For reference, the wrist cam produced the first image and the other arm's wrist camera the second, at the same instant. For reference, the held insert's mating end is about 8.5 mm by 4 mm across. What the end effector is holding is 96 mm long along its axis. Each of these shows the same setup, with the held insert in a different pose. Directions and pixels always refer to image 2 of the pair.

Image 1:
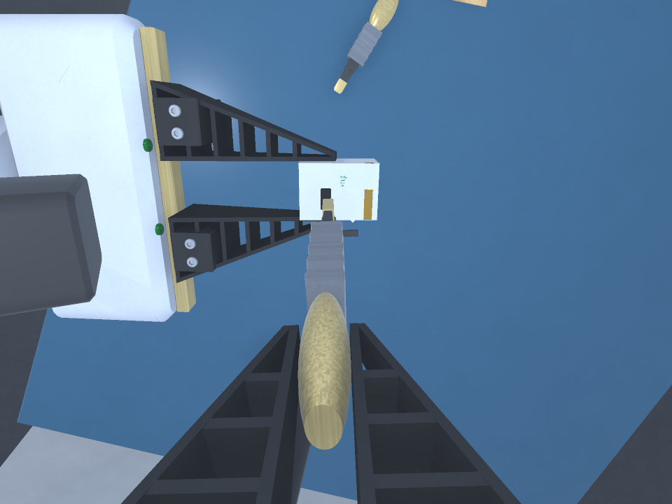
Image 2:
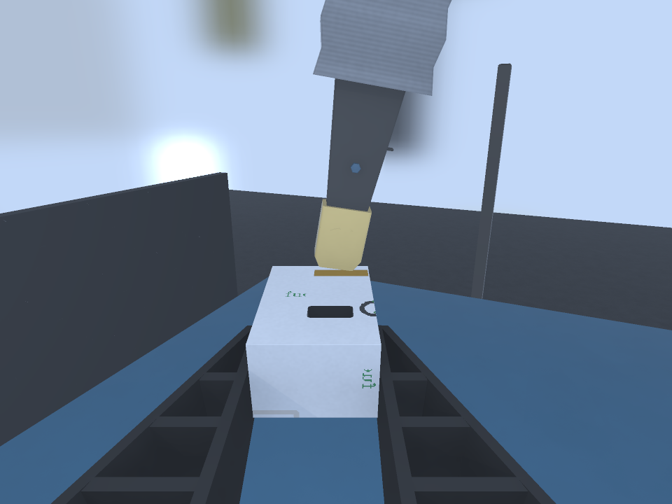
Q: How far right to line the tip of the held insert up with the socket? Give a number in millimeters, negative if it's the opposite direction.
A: -1.0
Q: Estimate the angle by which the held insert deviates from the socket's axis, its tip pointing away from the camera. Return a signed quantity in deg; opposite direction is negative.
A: 2
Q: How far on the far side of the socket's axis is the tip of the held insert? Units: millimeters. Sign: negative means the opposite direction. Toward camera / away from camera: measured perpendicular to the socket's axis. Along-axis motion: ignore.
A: 0.9
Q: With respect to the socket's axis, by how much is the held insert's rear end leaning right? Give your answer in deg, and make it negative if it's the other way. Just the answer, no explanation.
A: 10
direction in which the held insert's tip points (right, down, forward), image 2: [-0.17, 0.89, 0.42]
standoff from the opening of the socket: 9.4 mm

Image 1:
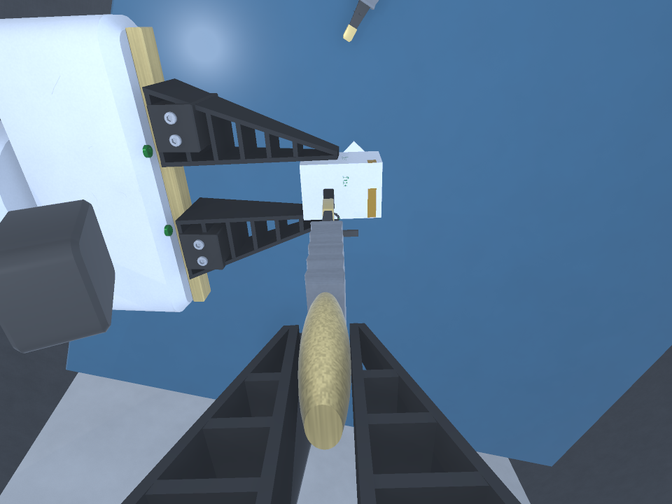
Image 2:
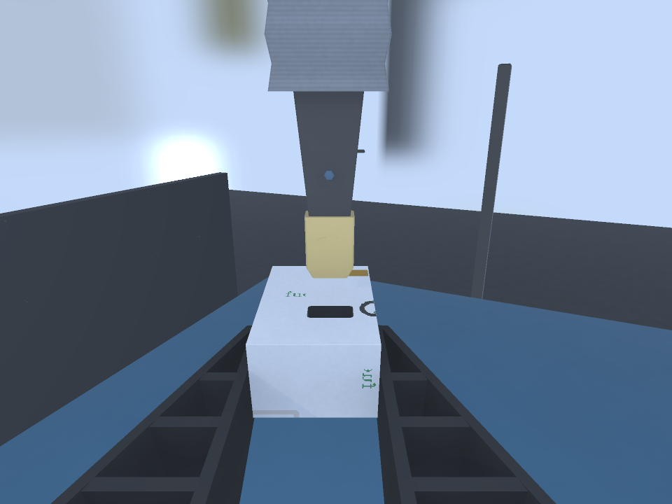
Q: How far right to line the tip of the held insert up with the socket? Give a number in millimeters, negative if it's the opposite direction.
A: 0.0
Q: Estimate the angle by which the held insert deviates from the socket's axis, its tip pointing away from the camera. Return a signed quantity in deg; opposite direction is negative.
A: 0
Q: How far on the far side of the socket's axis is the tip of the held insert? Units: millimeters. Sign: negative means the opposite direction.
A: 0.0
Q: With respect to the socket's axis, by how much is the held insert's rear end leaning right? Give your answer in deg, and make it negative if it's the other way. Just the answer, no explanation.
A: 0
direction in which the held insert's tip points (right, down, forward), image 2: [0.00, 0.92, 0.39]
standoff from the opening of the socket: 7.9 mm

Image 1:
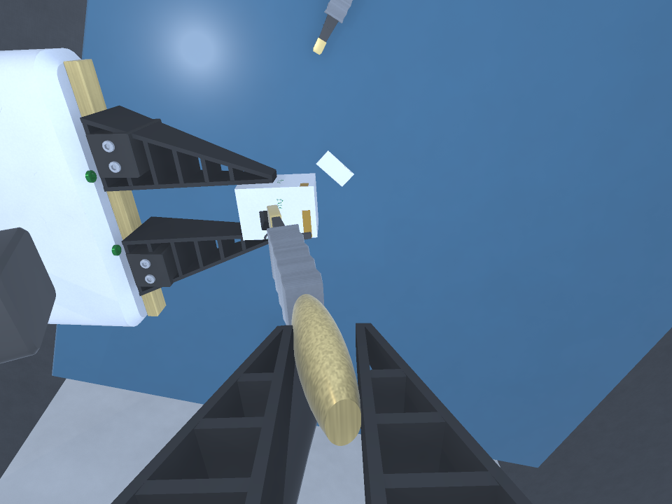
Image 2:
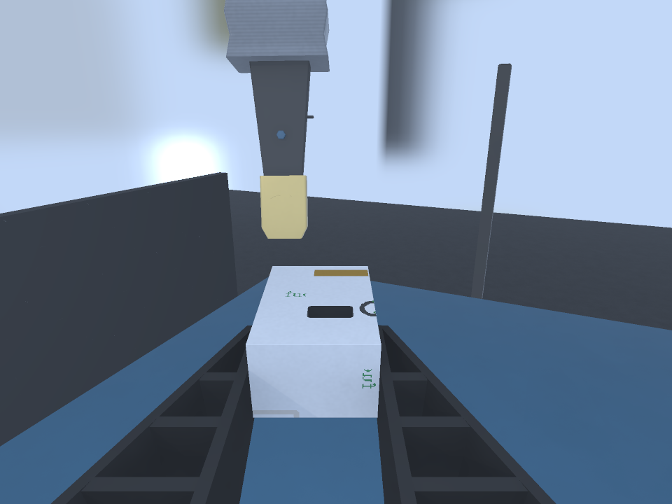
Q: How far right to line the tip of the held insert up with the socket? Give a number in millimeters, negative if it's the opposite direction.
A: 8.1
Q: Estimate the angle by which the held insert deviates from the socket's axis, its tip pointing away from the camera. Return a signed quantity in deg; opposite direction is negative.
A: -15
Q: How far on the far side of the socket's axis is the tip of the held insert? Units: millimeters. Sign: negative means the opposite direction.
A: 6.2
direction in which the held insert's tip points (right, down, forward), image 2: [0.01, 0.99, 0.14]
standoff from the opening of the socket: 13.0 mm
